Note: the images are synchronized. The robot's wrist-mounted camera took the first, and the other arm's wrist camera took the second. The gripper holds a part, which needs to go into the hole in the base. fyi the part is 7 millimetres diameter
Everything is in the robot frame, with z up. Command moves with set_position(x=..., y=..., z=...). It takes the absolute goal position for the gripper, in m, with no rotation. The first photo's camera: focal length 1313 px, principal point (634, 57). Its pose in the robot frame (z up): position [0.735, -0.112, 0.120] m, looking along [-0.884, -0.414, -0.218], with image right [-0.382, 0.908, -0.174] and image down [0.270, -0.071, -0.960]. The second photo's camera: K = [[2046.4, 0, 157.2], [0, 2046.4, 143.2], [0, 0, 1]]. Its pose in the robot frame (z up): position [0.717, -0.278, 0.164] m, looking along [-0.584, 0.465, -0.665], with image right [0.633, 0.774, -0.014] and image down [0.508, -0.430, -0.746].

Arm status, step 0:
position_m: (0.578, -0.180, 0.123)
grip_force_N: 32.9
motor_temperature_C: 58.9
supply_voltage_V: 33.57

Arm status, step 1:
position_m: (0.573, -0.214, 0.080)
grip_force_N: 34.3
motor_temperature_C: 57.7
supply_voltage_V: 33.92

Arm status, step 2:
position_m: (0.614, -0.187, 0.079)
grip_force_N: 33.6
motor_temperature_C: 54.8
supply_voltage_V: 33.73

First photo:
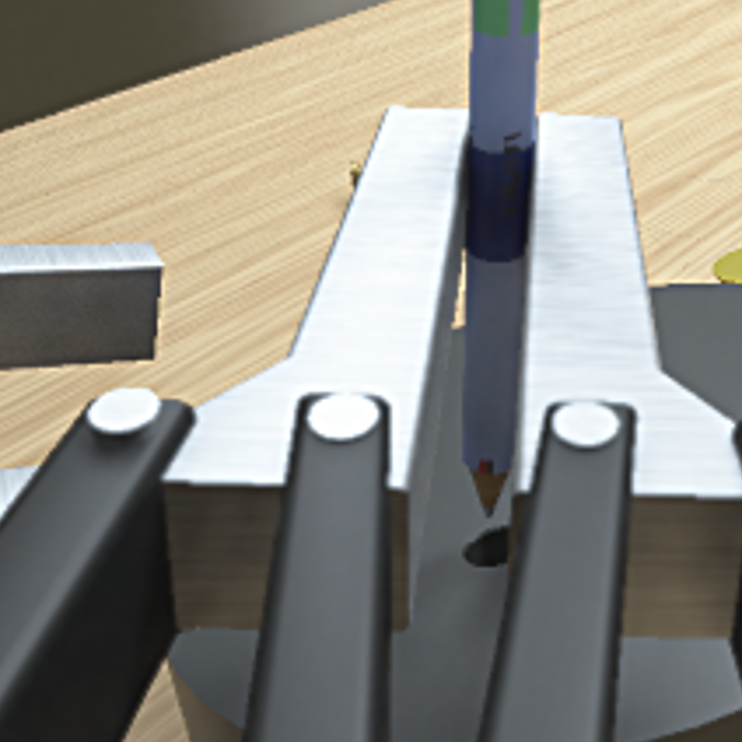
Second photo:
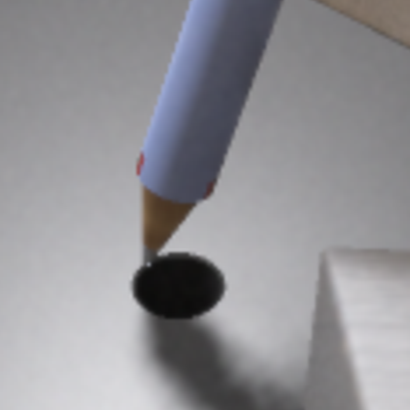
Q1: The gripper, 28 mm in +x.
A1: set_position(x=0.642, y=-0.187, z=0.079)
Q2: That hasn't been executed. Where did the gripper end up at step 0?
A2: (0.578, -0.180, 0.123)
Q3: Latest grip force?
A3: 33.6 N
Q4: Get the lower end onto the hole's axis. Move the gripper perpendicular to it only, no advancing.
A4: set_position(x=0.616, y=-0.185, z=0.079)
